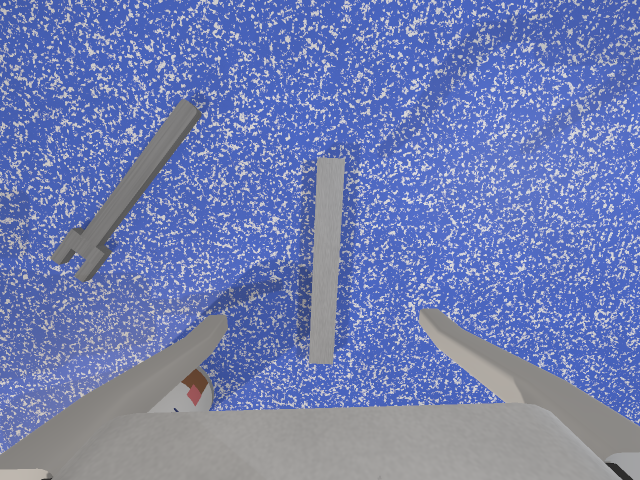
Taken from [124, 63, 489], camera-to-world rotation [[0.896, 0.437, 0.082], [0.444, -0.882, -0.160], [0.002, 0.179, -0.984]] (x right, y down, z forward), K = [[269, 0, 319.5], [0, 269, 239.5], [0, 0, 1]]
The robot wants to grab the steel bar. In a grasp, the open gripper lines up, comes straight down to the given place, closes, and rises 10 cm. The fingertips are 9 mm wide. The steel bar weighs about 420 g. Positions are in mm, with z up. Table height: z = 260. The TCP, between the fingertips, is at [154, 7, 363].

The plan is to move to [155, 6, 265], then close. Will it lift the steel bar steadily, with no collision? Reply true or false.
true
